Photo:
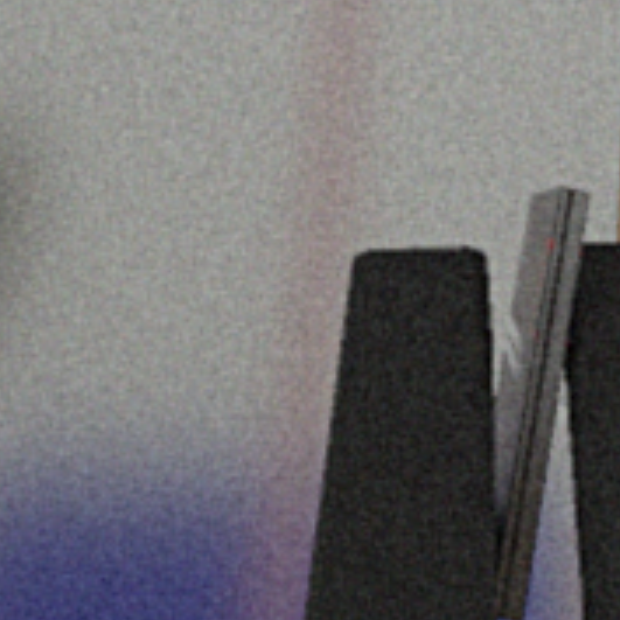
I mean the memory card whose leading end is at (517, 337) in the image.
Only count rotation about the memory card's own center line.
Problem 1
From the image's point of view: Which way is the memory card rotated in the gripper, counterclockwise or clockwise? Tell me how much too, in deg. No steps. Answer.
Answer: clockwise, 13.6°
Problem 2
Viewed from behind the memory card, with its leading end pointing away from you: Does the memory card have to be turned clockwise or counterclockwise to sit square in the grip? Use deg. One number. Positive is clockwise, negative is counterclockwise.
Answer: -13.6
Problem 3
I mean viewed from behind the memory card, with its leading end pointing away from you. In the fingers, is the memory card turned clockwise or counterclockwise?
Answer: clockwise
